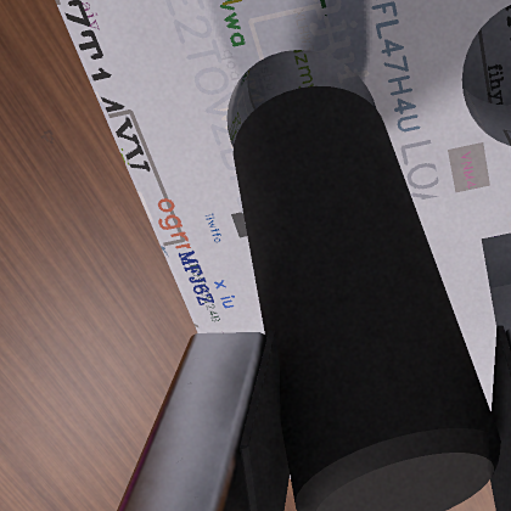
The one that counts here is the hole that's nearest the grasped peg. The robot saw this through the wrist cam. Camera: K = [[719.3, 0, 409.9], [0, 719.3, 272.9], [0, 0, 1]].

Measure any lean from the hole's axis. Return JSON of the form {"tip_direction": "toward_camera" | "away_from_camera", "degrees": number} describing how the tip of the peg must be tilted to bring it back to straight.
{"tip_direction": "away_from_camera", "degrees": 19}
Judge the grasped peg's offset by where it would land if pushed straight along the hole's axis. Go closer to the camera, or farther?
Farther.
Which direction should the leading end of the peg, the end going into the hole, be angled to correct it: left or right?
right
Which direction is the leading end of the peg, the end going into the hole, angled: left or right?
left
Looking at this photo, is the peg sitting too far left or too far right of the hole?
It's sitting too far right.
